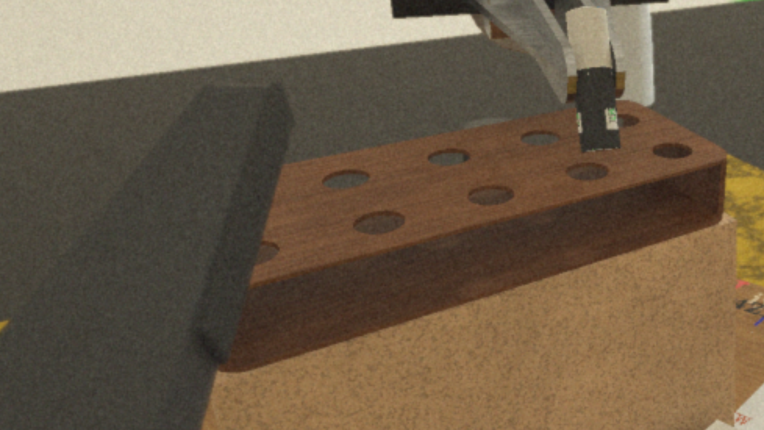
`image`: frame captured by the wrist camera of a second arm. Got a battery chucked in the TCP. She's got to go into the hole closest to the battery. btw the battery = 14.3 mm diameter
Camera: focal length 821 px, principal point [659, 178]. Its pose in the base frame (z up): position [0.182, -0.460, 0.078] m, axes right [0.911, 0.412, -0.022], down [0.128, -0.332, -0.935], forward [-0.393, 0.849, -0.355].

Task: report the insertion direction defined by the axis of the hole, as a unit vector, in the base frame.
[-0.07, 0.05, -1.00]

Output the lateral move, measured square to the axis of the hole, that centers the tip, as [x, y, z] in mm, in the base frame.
[-5.6, 0.1, 0.4]

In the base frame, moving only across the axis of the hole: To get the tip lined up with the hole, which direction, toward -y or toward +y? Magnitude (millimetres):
0.1 mm +y

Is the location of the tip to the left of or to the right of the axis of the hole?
right

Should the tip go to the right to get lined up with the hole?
no

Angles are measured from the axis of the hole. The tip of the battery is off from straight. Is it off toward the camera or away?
toward

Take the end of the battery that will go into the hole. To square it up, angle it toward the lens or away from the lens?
Away from the lens

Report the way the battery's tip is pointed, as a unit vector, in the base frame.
[0.23, -0.30, -0.93]

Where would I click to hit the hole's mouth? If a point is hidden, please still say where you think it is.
[587, 171]

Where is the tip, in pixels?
[601, 150]

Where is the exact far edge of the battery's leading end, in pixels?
[601, 151]

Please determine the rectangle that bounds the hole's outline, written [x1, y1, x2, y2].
[565, 162, 609, 180]

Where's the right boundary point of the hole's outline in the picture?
[609, 171]

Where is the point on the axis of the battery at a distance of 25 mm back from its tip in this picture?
[593, 80]

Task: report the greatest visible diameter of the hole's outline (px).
44

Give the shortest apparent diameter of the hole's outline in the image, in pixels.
18

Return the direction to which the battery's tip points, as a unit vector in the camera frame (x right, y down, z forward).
[0.11, 0.99, -0.01]

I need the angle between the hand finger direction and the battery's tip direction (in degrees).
56

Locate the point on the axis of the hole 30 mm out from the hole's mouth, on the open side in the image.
[586, 92]

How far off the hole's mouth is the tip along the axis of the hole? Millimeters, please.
9.2 mm

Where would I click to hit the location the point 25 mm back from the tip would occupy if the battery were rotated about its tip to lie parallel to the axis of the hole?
[600, 83]

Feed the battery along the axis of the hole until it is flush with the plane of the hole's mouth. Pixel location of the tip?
[601, 174]

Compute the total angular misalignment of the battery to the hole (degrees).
27
